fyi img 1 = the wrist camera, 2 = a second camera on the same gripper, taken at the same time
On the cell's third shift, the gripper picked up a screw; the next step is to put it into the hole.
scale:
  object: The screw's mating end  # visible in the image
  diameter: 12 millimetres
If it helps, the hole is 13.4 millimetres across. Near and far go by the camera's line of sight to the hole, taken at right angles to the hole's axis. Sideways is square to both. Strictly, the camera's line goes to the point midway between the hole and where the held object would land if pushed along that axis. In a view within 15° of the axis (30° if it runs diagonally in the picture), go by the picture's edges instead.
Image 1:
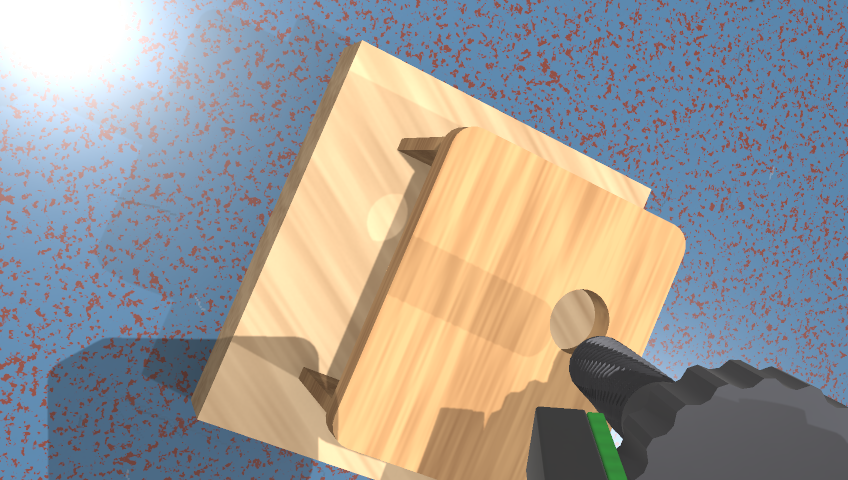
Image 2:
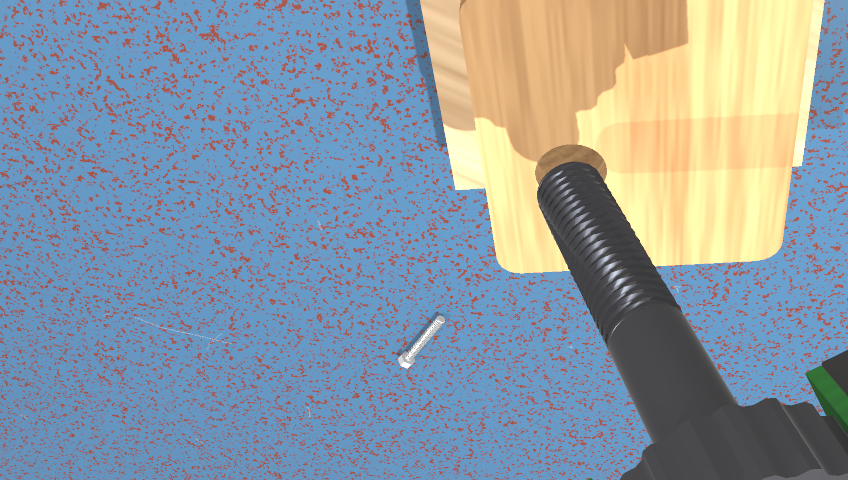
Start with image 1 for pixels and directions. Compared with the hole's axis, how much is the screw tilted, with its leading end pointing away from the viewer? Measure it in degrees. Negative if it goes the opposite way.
15.7
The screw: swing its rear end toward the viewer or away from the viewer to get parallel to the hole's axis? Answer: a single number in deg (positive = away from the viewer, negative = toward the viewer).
15.7
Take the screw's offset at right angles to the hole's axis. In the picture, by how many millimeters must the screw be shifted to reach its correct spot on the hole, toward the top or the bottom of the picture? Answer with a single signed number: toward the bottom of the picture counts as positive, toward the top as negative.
-6.4 mm
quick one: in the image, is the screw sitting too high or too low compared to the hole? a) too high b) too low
b
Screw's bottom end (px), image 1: (599, 365)
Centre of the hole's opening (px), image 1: (579, 322)
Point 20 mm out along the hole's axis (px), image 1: (633, 341)
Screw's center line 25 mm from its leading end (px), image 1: (635, 398)
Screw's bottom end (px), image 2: (568, 189)
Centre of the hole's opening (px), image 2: (570, 172)
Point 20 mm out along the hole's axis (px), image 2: (573, 246)
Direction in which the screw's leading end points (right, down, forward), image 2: [-0.16, -0.58, 0.80]
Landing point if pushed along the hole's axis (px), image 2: (567, 145)
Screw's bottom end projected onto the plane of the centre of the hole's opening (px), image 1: (568, 352)
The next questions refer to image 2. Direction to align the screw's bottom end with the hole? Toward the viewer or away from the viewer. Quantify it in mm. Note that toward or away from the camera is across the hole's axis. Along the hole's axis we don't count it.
6.4 mm away
